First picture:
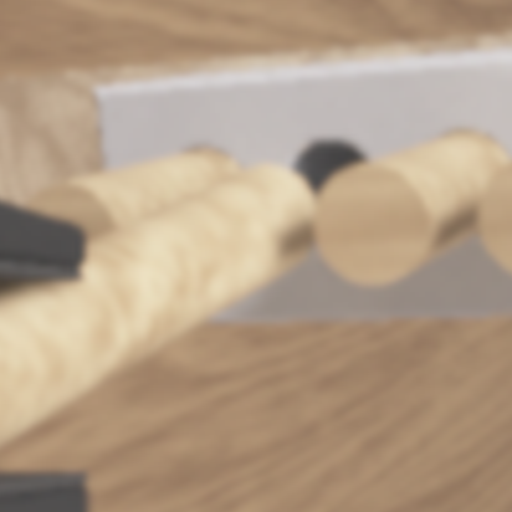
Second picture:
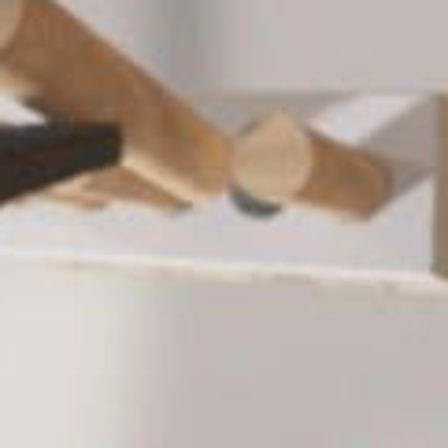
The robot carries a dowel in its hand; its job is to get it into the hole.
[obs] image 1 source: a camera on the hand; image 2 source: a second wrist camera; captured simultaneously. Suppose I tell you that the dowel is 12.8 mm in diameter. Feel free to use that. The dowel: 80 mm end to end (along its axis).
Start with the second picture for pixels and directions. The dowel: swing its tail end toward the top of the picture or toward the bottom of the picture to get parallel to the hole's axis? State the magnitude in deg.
7° down
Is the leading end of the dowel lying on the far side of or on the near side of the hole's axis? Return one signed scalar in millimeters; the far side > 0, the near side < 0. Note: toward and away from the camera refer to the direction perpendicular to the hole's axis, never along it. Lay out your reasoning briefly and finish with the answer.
The second picture: tip at [201, 163], hole at [261, 182]
The first picture: tip at [268, 218], hole at [330, 190]
Let g be the gap along the axis, d the offset away from the second picture's camera, and s the offset downward in the second picture
s ≈ -0.3 mm
In the second picture it looks 10.5 mm out along the axis: 0.38 g + 0.93 d = 10.5
In the first picture it looks 7.8 mm out along the axis: 0.32 g - 0.83 d - 0.46 s = 7.8
Solving: g = 25.8 mm, d = 0.7 mm
Answer: 0.7
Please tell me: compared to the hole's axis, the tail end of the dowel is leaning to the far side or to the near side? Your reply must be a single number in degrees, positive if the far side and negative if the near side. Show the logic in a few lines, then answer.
Tip at [201, 163]
50 mm back along its center line: [81, 83]
If it were straight, that would be at [44, 118]
The difference has a component of 23.1 px to the near side
At about 6.6 px/mm, that's 23.1 / 6.6 = 3.5 mm
Its tail end leans asin(3.5 / 50) = 4° that way, so its tip points to the far side
Answer: -4
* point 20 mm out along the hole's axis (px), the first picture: [279, 208]
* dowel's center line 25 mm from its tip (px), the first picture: [170, 271]
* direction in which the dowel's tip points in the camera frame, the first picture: [0.44, -0.32, 0.84]
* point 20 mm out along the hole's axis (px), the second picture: [219, 170]
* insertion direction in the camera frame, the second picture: [0.39, 0.18, 0.90]
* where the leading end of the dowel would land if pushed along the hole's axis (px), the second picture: [258, 180]
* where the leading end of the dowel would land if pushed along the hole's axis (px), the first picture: [335, 193]
